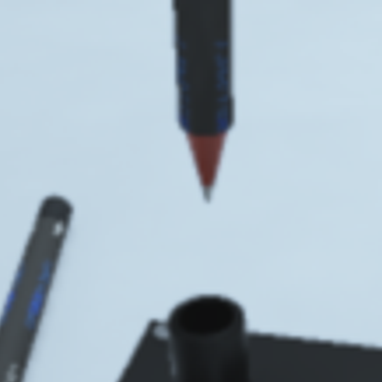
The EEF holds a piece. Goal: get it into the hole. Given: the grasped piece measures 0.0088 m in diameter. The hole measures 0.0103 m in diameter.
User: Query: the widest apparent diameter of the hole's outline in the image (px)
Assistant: 59 px

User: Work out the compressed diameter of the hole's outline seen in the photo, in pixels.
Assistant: 36 px

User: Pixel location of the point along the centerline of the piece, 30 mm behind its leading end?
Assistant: [203, 35]

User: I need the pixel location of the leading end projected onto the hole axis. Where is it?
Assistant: [197, 216]

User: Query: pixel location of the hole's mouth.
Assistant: [206, 316]

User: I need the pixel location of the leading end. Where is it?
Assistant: [208, 201]

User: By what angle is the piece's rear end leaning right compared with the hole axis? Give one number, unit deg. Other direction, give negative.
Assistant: +2.5

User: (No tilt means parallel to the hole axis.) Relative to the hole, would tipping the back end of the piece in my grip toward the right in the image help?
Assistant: No

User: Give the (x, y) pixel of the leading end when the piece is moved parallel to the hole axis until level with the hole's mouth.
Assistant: [216, 300]

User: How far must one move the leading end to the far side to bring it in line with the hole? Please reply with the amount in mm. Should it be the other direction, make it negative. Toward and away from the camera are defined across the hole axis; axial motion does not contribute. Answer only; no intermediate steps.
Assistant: -4

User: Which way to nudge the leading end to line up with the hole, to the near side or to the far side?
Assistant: near side

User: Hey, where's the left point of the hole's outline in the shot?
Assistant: [176, 319]

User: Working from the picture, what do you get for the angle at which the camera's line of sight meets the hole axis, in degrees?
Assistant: 51.7°

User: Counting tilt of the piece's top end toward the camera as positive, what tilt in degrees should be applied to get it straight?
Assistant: -3.3°

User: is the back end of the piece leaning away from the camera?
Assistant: no

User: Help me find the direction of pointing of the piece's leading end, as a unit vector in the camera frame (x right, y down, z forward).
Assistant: [-0.04, 0.80, 0.60]

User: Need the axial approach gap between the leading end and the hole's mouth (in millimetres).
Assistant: 21 mm
